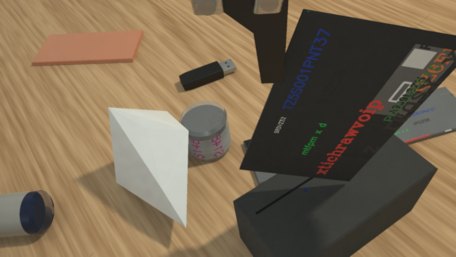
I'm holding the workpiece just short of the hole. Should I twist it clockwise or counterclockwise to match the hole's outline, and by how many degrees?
Counterclockwise, 33 degrees.

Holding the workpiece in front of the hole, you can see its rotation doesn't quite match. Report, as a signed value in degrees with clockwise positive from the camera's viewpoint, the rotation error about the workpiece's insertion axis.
+33 degrees

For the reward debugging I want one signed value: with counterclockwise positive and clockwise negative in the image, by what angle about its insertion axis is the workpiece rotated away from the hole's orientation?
-33°

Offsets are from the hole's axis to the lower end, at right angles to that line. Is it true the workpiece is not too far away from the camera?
Yes

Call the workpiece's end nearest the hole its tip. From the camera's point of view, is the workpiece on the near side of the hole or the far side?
The near side.

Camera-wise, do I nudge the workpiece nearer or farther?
farther

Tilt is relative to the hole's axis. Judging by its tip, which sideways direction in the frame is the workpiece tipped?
Left

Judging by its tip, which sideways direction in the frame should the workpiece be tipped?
Right

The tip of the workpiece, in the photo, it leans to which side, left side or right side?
left

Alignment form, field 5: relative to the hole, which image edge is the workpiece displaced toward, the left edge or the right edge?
Left edge

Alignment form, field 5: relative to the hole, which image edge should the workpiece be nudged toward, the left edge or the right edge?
Right edge
